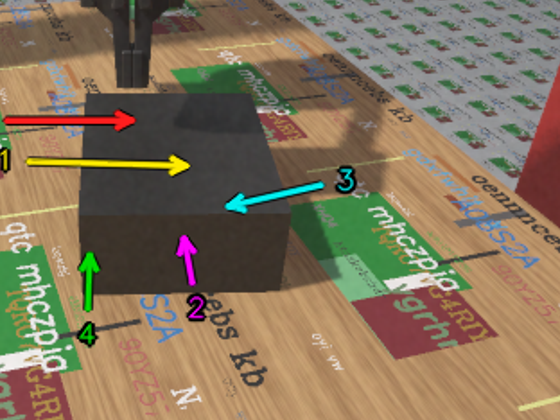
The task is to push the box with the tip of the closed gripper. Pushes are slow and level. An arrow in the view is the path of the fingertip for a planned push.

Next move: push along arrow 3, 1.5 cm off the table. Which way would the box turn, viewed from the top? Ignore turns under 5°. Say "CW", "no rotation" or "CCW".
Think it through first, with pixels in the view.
The push goes from (321, 185) to (228, 206).
In the view, it goes mostly left.
The center of mass is at (174, 184). Projected to the push's height, it's at (174, 192).
The push's line passes below the center of mass.
Pushing left, below the center of mass, turns it clockwise.
Answer: CW
